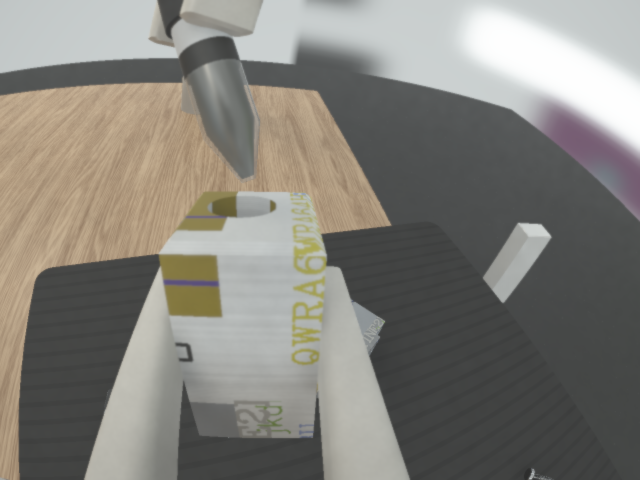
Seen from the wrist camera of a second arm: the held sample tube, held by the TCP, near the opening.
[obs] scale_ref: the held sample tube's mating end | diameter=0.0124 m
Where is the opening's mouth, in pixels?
[242, 205]
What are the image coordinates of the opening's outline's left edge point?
[207, 206]
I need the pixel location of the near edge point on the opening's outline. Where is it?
[242, 217]
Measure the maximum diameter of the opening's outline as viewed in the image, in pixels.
69 px
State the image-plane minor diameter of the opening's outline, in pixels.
22 px
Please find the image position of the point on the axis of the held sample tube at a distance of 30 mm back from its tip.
[206, 51]
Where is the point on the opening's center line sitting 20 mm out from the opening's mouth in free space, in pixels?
[242, 108]
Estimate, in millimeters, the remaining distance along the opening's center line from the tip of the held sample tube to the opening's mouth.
5.1 mm
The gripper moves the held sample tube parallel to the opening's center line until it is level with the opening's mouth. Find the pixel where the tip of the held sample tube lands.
[249, 204]
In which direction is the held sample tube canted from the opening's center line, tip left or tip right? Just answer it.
Right
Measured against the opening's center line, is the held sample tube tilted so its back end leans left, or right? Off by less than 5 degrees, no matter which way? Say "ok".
Left
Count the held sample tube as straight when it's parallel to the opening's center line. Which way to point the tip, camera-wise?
Away from the camera.
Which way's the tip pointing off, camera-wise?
Toward the camera.
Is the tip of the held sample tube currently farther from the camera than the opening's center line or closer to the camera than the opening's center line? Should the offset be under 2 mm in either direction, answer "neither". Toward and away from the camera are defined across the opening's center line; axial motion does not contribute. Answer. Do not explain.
neither
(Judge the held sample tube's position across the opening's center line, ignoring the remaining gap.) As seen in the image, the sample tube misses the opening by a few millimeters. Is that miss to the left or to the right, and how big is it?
To the right, 1.4 mm
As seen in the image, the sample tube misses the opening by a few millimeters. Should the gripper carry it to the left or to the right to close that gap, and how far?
To the left, 1.4 mm
